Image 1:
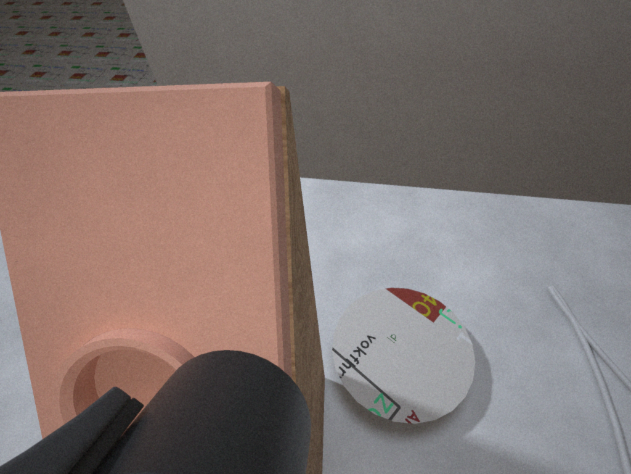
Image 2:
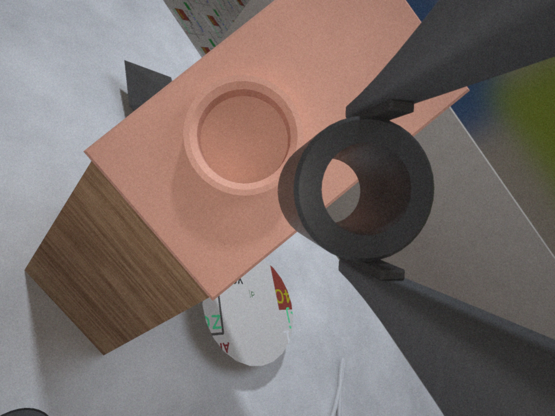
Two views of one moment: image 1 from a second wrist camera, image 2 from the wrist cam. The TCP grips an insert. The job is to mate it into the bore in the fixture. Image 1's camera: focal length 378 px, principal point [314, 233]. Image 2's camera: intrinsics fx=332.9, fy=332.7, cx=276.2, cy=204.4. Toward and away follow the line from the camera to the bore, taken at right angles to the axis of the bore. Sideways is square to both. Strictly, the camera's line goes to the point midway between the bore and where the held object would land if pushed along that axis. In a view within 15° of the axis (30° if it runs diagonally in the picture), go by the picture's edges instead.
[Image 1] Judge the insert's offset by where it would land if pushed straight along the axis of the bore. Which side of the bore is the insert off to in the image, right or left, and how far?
Right, 20 mm
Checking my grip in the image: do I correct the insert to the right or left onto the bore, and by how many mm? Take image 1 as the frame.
Left, 20 mm
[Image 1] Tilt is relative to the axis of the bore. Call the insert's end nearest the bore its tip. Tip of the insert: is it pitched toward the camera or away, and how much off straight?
Away, 2°
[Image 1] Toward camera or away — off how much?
23 mm toward the camera.
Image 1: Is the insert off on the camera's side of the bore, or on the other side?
the camera's side
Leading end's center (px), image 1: [233, 422]
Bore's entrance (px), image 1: [129, 412]
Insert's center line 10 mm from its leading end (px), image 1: [216, 461]
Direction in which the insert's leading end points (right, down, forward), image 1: [0.08, -0.18, 0.98]
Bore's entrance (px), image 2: [244, 135]
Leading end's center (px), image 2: [328, 191]
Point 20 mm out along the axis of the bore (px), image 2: [243, 124]
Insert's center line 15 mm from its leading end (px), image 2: [344, 190]
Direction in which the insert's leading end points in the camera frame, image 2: [-0.11, -0.03, 0.99]
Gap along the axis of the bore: 12 mm
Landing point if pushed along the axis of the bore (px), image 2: [320, 190]
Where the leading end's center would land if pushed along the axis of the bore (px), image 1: [248, 384]
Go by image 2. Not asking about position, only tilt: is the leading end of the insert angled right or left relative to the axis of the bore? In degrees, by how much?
1° left
